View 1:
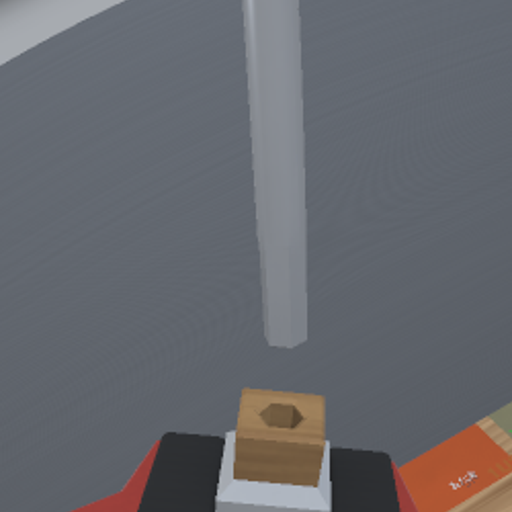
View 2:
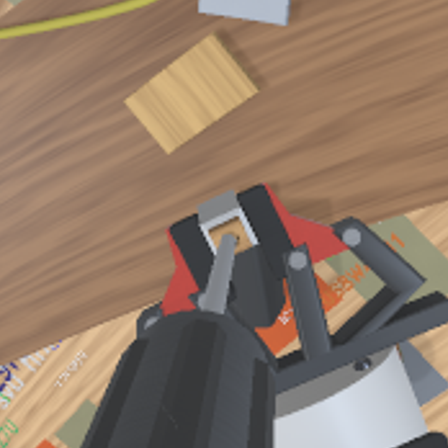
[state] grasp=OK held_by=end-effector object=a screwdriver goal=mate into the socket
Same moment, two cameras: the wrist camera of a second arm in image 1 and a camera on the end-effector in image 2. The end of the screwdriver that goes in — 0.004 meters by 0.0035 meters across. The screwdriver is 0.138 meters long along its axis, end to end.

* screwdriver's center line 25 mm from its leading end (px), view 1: (273, 59)

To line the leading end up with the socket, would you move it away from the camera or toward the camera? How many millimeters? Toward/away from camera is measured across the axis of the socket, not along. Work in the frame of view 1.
toward, 1.6 mm
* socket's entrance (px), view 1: (282, 412)
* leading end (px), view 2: (228, 241)
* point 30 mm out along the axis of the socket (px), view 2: (239, 269)

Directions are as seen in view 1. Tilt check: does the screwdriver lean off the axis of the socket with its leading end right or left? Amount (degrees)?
right, 6.8 deg
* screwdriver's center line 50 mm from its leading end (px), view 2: (212, 311)
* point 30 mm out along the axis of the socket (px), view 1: (316, 92)
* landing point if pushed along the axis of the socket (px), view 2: (226, 235)
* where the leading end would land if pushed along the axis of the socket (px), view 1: (279, 402)

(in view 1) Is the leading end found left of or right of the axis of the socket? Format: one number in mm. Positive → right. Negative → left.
-0.4

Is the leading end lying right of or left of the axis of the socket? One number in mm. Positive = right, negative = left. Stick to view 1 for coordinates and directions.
-0.4
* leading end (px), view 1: (285, 339)
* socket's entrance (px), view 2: (230, 240)
